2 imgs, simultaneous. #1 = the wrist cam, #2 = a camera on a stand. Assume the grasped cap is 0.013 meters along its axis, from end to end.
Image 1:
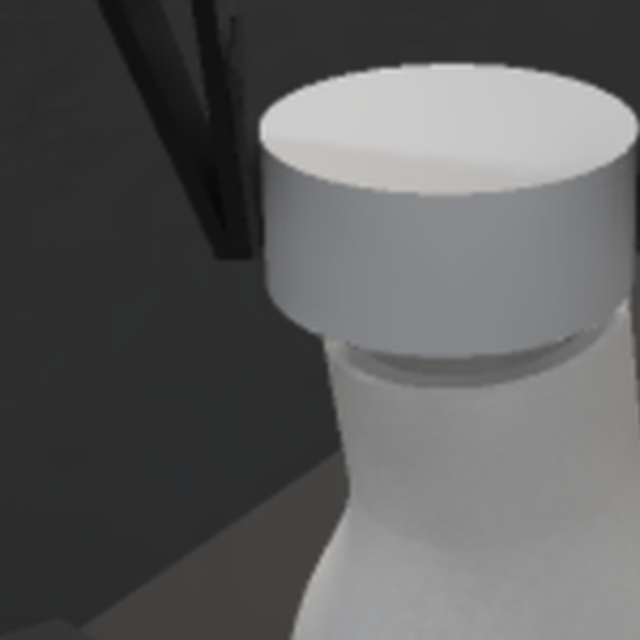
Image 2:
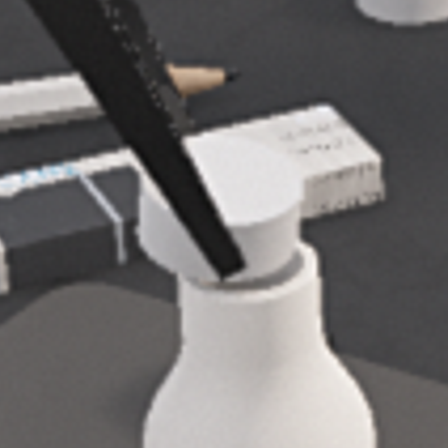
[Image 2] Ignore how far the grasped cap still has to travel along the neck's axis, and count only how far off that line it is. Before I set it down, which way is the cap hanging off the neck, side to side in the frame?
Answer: Left

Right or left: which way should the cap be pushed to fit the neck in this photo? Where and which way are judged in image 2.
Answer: It should be pushed to the right.

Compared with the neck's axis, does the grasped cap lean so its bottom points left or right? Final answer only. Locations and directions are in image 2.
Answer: Left

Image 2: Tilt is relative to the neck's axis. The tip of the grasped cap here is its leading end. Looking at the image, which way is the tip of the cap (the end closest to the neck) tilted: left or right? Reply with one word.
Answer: left
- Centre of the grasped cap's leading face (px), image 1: (450, 277)
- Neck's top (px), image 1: (473, 303)
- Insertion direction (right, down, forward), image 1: [0.12, 0.87, 0.48]
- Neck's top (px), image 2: (247, 263)
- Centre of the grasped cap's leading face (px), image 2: (217, 236)
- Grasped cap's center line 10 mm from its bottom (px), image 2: (221, 192)
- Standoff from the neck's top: 5.9 mm
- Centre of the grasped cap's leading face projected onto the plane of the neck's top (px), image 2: (219, 264)
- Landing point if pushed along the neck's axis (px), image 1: (459, 338)

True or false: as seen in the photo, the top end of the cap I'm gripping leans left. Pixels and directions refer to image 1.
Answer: False

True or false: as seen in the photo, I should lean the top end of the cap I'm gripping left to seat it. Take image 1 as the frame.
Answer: True
